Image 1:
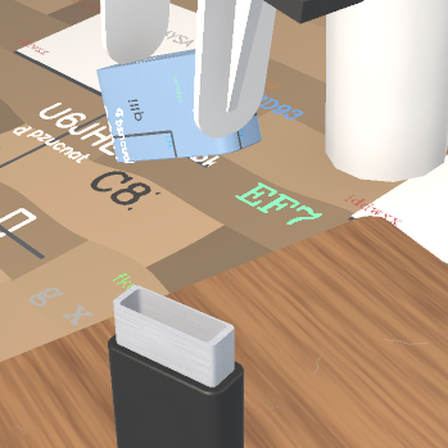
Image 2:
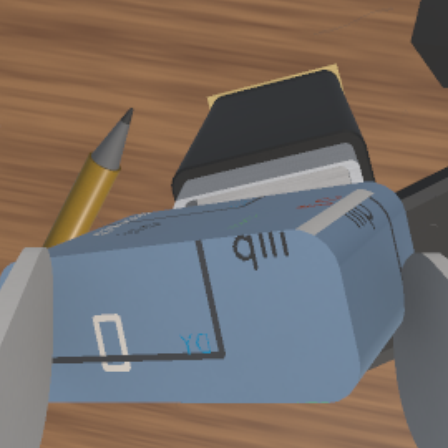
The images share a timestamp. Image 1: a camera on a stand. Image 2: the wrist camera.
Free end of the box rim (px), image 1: (172, 314)
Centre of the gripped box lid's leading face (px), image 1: (186, 151)
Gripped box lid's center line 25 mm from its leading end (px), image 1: (169, 67)
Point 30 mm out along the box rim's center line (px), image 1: (168, 234)
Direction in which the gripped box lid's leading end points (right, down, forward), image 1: [0.22, 0.94, 0.25]
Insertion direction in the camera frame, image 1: [0.07, 0.82, 0.56]
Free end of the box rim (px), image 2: (270, 208)
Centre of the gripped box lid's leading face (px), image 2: (253, 260)
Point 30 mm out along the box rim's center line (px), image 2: (266, 258)
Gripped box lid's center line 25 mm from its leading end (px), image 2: (169, 315)
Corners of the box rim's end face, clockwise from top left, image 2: (171, 201), (357, 158), (372, 214), (187, 255)
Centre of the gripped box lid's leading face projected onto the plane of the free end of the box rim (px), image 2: (264, 167)
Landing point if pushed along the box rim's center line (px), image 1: (191, 301)
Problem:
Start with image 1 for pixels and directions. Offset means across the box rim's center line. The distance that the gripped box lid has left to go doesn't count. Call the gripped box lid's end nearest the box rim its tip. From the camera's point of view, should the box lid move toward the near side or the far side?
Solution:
Toward the near side.
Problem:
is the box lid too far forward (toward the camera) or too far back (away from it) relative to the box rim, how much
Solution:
too far back, 6.3 mm
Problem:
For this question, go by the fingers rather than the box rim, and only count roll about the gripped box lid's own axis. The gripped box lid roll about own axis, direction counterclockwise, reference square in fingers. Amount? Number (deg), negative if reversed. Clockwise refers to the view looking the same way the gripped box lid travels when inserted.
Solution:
15
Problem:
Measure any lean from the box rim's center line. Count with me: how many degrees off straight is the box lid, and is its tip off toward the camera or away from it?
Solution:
19 degrees, toward the camera.
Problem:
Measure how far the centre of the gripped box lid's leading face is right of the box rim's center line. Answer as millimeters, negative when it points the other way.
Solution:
6.5
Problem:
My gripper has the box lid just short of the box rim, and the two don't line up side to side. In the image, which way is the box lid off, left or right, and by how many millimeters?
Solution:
Right, 6.5 mm
